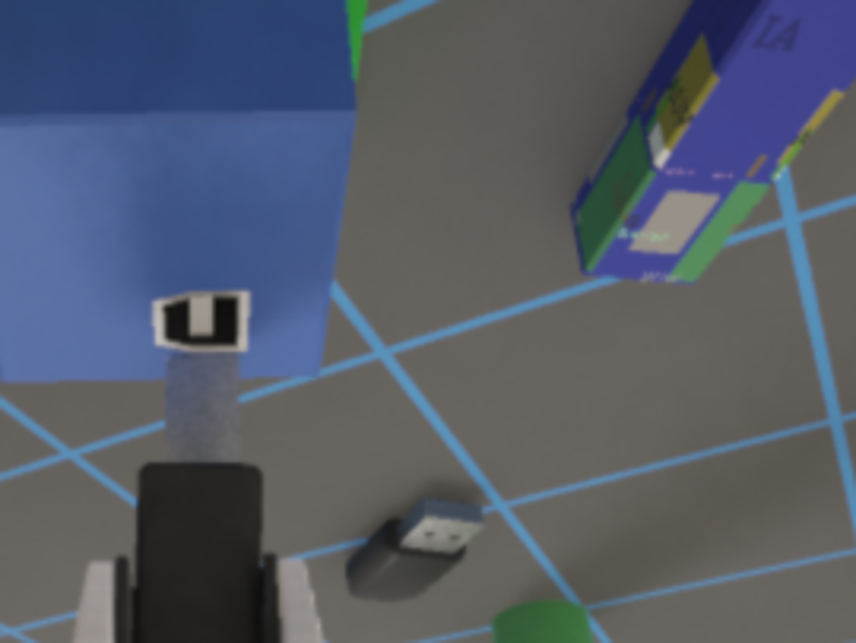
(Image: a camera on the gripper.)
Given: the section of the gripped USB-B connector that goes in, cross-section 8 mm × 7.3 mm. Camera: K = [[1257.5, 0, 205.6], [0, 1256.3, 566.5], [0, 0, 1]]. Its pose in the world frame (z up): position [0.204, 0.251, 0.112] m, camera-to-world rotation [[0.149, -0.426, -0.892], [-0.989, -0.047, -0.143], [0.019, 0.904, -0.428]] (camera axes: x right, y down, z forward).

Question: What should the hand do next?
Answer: Tilt the gripped USB-B connector's back end 2° to the right and 10° toward the viewer, pivoting on its leading end. Move the gripped USB-B connector 0.38 cm toward the viewer. Then slide it straight in.
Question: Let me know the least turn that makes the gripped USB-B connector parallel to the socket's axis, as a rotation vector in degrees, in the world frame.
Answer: [1, 10, 0]
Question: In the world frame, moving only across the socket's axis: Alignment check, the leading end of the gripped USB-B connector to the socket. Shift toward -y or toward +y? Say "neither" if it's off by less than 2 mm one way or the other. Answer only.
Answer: neither
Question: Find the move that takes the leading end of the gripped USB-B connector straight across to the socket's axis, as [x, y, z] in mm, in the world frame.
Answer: [3.7, 0.7, 0.0]
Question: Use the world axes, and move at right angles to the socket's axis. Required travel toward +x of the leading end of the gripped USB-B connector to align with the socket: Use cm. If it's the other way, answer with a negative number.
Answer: 0.37
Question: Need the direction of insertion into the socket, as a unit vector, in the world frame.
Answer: [0.00, 0.00, -1.00]
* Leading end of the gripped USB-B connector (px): (203, 369)
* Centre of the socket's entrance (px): (201, 322)
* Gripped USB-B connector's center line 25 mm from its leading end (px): (197, 607)
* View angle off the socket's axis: 54°
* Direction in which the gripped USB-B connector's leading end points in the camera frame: [0.02, -0.96, 0.27]
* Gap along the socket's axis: 0.30 cm
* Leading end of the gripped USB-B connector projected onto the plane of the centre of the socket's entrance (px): (202, 344)
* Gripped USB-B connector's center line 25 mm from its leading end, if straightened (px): (207, 592)
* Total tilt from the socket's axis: 10°
